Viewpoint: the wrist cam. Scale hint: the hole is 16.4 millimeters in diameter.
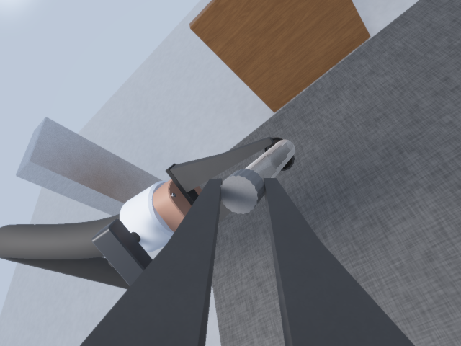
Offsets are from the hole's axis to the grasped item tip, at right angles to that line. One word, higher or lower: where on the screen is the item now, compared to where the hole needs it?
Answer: higher
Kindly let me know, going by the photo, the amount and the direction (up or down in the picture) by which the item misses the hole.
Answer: Up, 10.7 mm
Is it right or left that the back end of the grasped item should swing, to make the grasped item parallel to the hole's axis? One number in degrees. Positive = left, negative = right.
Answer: -20
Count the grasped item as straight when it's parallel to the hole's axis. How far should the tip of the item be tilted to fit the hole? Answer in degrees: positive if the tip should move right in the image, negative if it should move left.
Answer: -20°
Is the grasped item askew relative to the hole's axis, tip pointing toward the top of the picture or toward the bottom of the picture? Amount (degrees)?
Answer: Up, 3°
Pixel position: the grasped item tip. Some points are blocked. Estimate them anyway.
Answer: [285, 149]
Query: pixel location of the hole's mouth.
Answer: [282, 159]
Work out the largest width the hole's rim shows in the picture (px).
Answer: 20 px
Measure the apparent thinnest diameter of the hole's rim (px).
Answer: 19 px
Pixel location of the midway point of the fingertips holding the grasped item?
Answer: [242, 182]
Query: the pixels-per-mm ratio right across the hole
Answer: 1.2
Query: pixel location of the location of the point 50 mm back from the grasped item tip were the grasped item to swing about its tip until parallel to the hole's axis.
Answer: [295, 162]
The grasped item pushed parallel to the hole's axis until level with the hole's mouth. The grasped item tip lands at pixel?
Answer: [283, 146]
